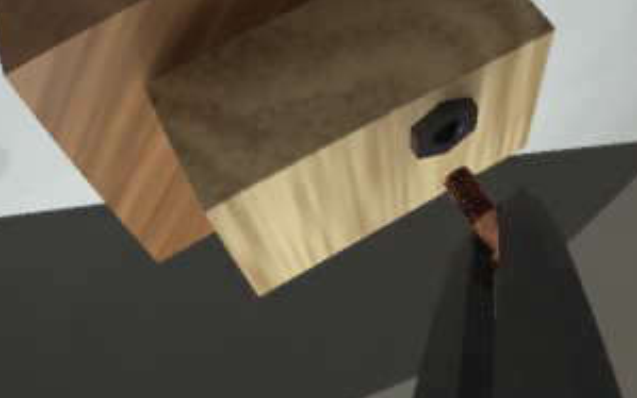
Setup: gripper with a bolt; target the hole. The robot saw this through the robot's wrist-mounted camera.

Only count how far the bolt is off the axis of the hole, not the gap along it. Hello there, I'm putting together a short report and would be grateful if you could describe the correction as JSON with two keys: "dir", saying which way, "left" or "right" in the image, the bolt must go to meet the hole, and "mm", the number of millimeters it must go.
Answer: {"dir": "right", "mm": 3}

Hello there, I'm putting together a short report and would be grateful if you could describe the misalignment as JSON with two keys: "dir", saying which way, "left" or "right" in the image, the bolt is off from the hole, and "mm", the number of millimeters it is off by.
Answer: {"dir": "left", "mm": 3}

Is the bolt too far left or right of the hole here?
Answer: left
